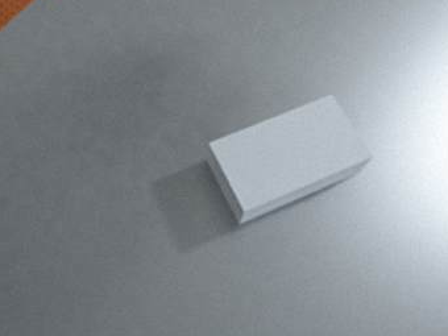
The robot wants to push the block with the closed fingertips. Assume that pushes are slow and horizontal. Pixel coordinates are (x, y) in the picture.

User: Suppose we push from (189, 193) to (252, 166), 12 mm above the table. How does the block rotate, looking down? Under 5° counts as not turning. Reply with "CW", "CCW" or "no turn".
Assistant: no turn
